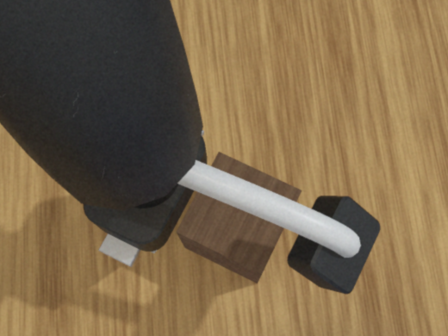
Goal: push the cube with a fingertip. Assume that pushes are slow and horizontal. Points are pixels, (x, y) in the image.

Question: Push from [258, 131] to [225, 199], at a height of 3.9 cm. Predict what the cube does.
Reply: It slides, and turns counterclockwise by about 10° (seen from above).
